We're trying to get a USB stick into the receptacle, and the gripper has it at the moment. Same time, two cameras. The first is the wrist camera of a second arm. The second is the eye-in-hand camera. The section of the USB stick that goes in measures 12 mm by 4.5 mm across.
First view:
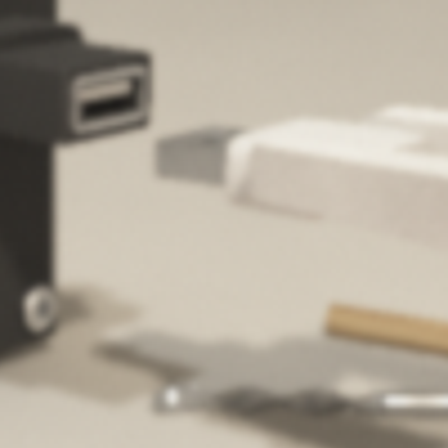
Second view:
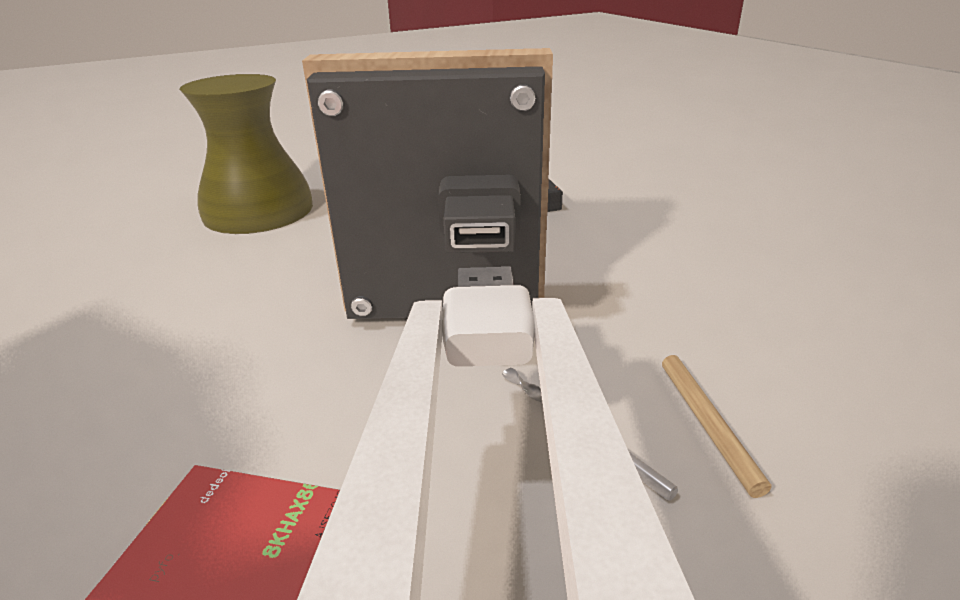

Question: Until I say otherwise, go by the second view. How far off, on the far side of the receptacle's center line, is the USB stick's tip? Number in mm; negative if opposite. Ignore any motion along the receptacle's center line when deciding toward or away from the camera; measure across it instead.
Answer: 5.0
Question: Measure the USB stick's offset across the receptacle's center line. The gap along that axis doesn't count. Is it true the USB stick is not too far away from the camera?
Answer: No
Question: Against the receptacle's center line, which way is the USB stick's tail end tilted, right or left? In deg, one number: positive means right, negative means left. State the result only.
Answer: 1
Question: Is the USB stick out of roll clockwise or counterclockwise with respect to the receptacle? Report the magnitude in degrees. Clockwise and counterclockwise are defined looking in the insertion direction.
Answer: 0°
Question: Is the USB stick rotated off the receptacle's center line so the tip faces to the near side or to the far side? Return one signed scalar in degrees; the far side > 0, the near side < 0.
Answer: 2
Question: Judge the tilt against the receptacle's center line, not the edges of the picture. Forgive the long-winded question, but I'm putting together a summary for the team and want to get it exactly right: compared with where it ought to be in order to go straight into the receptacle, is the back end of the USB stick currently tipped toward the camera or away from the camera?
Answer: Toward
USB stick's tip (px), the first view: (183, 151)
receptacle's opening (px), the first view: (110, 98)
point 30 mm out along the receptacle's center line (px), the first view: (316, 132)
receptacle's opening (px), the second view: (479, 235)
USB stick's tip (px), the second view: (484, 275)
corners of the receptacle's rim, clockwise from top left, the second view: (453, 226), (505, 225), (505, 243), (454, 245)
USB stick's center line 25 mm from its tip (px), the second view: (488, 335)
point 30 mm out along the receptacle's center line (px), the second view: (479, 302)
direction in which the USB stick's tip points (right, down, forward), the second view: [-0.02, -0.50, 0.86]
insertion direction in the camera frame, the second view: [0.00, -0.53, 0.85]
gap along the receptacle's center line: 10.7 mm
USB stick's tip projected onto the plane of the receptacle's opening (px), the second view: (484, 253)
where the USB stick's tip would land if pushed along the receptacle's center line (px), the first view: (114, 138)
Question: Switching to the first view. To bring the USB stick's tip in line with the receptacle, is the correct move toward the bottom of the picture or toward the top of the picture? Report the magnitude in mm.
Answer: up, 4.6 mm
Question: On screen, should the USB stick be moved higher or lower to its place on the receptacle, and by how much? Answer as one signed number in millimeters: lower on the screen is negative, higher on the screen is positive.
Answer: +4.6 mm
